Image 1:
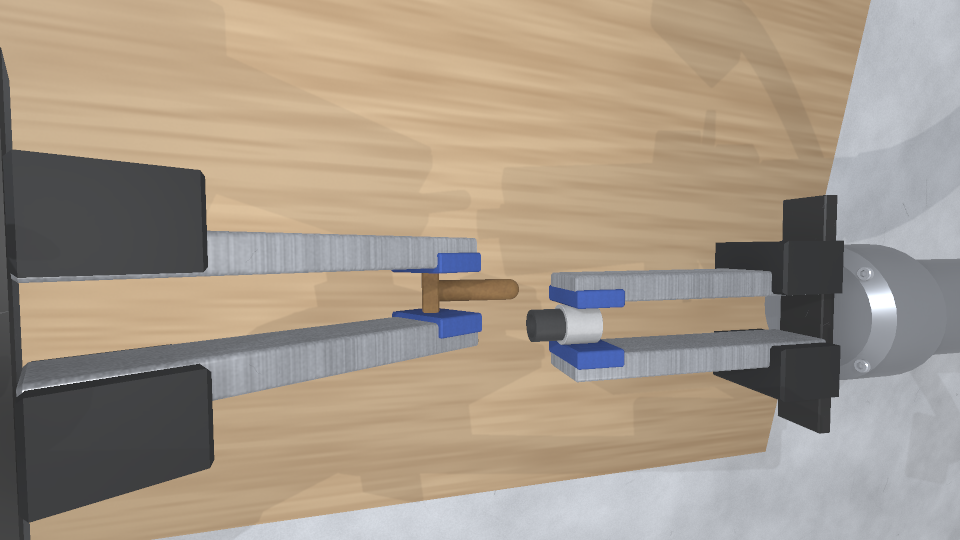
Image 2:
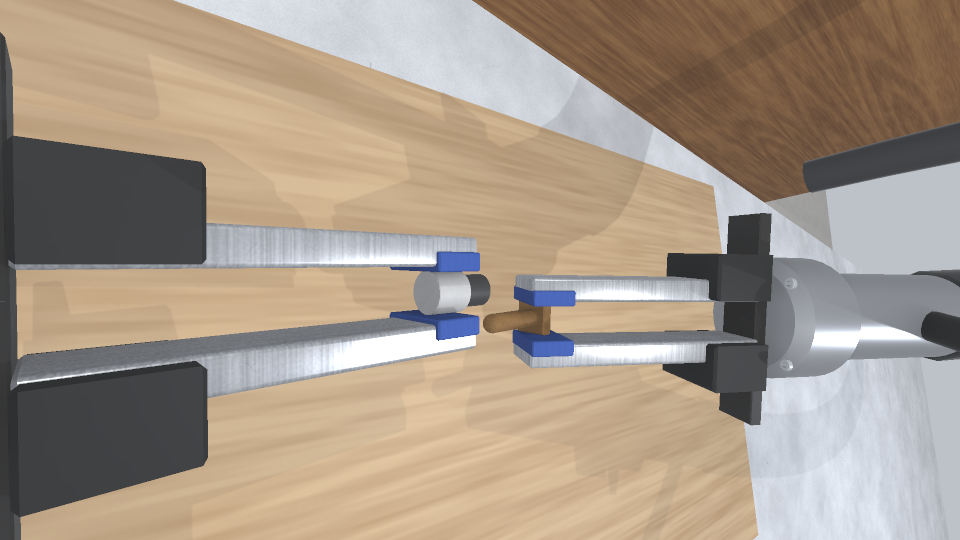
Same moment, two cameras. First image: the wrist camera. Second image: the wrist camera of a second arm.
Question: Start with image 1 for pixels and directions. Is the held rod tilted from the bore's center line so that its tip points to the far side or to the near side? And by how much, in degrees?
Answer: Near side, 4°

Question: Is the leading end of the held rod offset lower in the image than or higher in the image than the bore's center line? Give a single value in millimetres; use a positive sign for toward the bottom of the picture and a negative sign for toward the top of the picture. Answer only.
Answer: -13

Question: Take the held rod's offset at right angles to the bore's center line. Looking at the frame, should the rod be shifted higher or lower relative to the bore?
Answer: Lower
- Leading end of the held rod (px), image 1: (518, 288)
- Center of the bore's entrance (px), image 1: (531, 325)
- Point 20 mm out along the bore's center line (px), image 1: (475, 328)
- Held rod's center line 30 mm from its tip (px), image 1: (432, 291)
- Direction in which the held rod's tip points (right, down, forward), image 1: [0.99, -0.02, 0.14]
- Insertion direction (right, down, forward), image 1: [0.98, -0.02, 0.21]
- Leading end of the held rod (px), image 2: (486, 324)
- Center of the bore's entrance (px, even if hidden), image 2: (479, 289)
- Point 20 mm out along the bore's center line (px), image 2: (515, 287)
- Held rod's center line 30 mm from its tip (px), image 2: (533, 317)
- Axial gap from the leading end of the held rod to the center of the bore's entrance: 4 mm
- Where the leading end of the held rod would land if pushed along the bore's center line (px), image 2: (477, 325)
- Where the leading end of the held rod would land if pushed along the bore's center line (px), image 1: (530, 288)
